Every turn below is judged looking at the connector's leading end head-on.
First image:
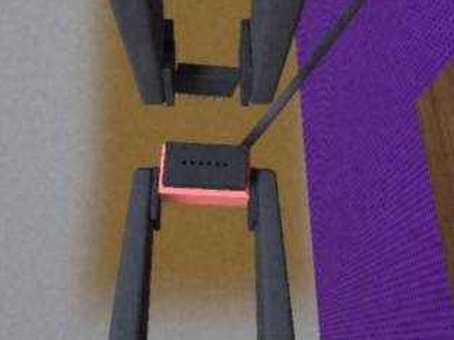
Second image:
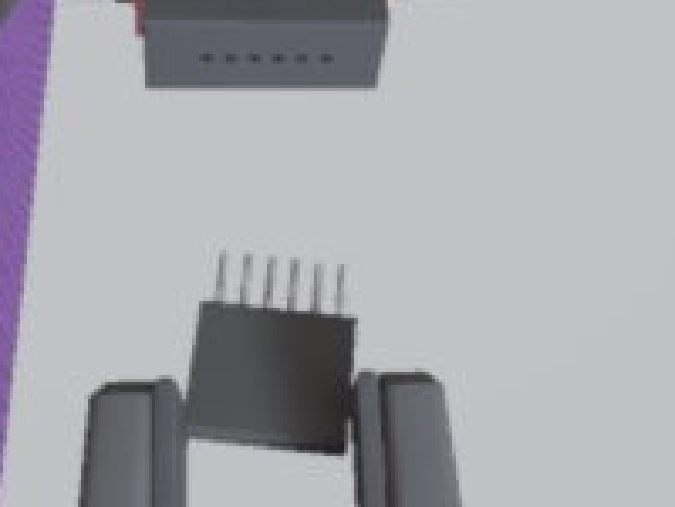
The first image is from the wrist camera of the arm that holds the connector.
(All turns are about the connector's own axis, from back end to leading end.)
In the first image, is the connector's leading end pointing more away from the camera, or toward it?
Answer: away

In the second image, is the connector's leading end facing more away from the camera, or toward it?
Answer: away
